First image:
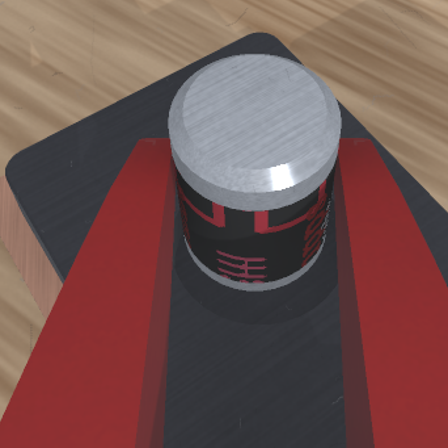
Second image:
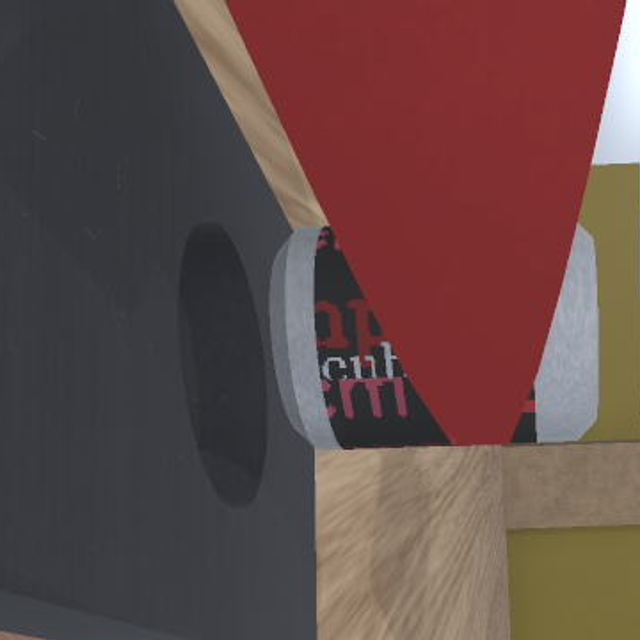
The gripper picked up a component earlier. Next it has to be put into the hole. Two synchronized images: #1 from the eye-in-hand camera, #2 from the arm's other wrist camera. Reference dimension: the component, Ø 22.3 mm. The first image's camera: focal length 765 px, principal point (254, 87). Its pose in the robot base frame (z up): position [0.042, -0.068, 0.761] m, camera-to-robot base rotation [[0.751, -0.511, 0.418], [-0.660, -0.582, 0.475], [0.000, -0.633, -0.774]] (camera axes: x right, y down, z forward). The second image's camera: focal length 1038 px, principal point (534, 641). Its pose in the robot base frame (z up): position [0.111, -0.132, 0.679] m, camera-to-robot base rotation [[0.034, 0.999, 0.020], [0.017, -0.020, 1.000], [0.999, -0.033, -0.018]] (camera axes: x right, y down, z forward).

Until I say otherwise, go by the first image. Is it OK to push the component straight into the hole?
Yes. It's lined up and straight, so push it straight in.
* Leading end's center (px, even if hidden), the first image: (254, 230)
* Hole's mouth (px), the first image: (259, 238)
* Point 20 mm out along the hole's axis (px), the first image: (260, 173)
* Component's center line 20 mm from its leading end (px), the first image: (254, 159)
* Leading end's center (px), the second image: (293, 342)
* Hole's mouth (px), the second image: (228, 369)
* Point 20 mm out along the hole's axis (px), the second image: (417, 362)
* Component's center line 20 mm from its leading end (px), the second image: (484, 335)
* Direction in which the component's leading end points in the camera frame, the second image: [-1.00, 0.03, 0.02]
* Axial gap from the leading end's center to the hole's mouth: 7.3 mm
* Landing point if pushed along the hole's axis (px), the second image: (224, 345)
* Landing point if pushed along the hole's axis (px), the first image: (254, 251)
